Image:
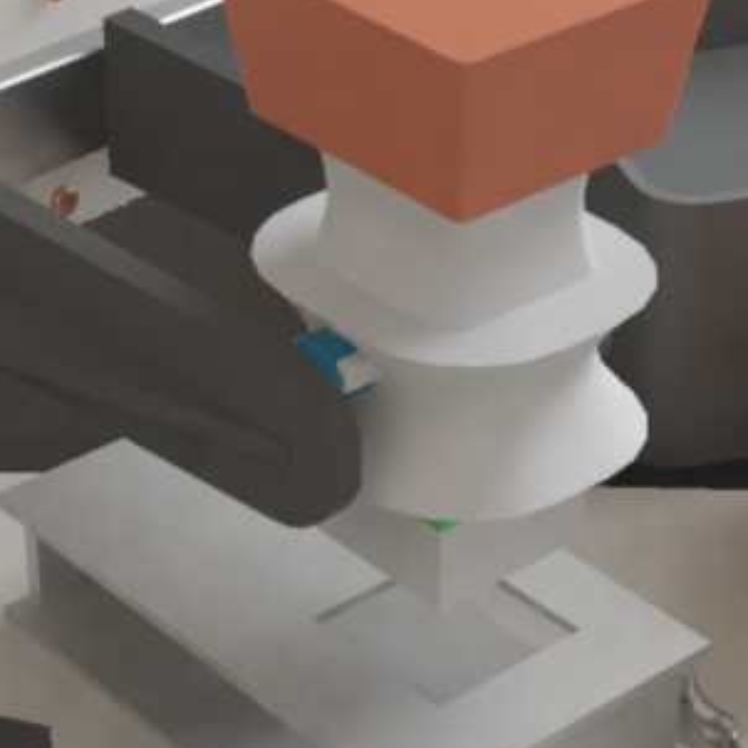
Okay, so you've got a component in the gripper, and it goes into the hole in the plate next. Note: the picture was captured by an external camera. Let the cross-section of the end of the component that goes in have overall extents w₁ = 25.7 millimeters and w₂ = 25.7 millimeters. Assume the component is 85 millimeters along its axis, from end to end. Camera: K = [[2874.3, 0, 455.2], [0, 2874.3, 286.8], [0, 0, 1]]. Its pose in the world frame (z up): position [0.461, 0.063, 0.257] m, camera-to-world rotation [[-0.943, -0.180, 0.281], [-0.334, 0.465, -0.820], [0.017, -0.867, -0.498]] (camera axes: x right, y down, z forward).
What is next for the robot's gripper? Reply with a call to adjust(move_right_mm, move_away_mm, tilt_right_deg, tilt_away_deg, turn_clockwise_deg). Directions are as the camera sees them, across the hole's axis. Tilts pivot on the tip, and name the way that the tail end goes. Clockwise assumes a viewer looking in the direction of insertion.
adjust(0.1, 0.1, 0, 0, 0)
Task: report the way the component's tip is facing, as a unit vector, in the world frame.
[0.00, 0.00, -1.00]
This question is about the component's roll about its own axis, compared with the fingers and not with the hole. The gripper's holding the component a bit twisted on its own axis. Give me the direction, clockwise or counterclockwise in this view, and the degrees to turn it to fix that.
Counterclockwise, 5°
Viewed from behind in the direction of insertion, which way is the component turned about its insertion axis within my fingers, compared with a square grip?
Clockwise
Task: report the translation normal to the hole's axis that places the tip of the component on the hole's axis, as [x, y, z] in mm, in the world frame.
[-0.1, -0.1, 0.0]
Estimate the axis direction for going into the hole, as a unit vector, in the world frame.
[0.00, 0.00, -1.00]
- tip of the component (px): (446, 535)
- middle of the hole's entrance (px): (445, 623)
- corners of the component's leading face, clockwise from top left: (318, 530), (453, 465), (575, 541), (439, 612)
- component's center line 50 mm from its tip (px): (454, 208)
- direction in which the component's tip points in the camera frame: [-0.02, 0.87, 0.50]
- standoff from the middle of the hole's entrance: 14.7 mm
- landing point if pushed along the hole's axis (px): (445, 624)
